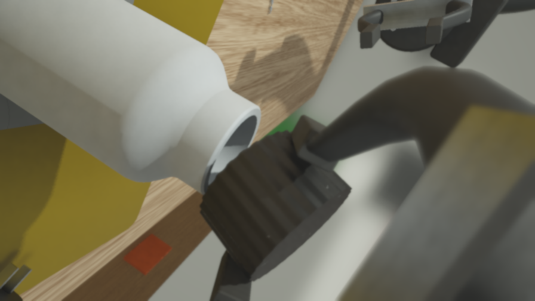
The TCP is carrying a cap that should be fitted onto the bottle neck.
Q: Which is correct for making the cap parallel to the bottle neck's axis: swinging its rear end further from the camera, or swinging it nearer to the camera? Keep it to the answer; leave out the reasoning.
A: Further
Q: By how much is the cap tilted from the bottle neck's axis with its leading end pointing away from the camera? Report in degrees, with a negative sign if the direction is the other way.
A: 13
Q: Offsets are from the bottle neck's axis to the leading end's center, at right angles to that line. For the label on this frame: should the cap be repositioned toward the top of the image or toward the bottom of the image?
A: Top
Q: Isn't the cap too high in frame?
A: No
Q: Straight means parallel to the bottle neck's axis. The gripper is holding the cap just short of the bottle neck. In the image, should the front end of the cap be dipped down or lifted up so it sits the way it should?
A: down
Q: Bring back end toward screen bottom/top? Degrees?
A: Toward screen top, 16°
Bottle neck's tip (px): (234, 152)
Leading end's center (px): (252, 177)
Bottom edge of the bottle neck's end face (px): (207, 194)
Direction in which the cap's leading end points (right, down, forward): [-0.63, -0.67, 0.39]
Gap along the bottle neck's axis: 11 mm
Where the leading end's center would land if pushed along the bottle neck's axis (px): (228, 162)
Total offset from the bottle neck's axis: 5 mm
